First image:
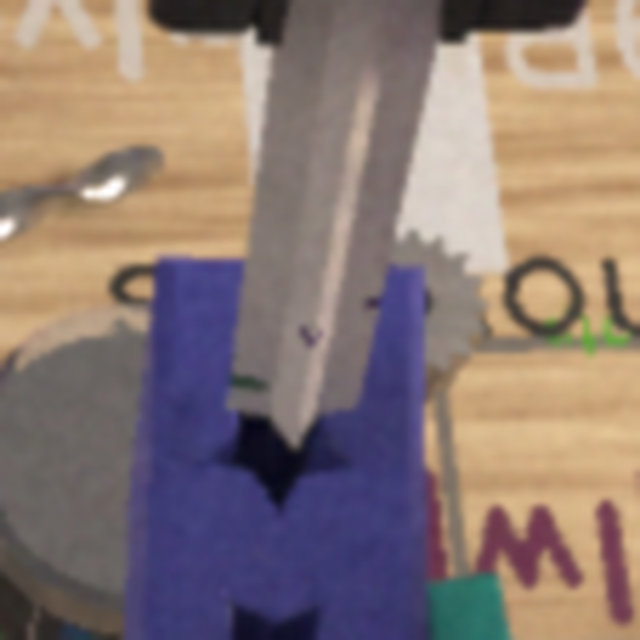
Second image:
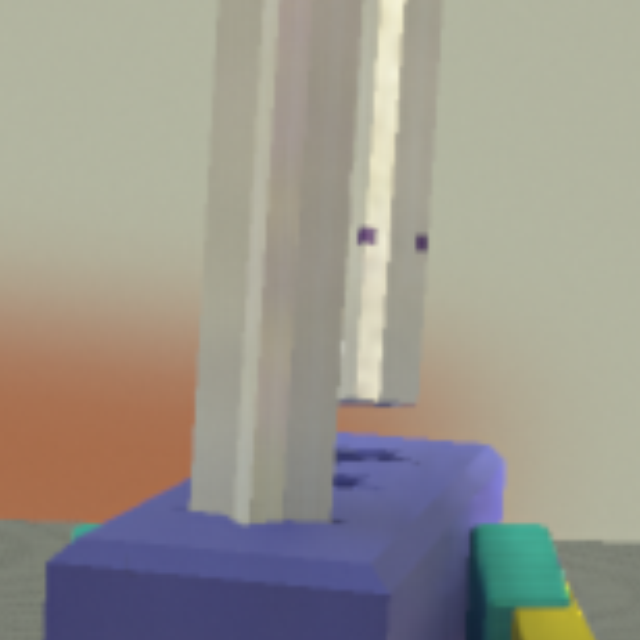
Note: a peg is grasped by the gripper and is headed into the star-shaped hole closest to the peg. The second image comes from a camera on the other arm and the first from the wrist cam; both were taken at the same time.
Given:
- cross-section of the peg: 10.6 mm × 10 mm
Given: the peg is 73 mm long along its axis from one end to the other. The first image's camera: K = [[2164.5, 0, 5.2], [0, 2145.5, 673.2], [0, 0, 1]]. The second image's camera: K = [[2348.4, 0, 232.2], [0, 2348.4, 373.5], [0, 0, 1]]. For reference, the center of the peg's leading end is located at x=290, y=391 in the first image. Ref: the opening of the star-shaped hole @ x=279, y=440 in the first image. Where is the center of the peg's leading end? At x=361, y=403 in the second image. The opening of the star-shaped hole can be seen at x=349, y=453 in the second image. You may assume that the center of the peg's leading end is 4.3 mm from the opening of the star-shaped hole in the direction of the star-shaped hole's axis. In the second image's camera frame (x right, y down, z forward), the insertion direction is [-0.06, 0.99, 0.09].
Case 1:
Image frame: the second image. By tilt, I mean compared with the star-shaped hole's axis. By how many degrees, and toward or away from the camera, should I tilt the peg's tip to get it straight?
9 degrees, away from the camera.

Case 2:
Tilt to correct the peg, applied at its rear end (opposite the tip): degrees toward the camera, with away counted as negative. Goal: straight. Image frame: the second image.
9°

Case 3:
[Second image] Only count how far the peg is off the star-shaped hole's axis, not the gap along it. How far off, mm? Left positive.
-0.8 mm

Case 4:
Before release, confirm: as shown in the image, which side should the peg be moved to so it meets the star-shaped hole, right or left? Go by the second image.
Left

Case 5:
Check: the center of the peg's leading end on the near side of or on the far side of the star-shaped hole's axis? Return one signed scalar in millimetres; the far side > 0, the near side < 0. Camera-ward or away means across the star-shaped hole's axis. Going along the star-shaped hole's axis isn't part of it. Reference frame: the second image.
+2.5

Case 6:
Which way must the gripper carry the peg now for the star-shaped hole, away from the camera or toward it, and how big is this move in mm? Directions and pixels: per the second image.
Toward the camera, 2.5 mm.
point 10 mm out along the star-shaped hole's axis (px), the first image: x=293, y=390
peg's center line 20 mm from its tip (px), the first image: x=316, y=241
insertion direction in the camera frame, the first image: [0.01, 0.29, 0.96]
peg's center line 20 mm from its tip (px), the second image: x=375, y=185
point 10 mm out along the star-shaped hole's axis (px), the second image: x=356, y=343
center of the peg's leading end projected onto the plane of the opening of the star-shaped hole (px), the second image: x=358, y=450
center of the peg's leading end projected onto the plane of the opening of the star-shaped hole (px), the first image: x=284, y=413
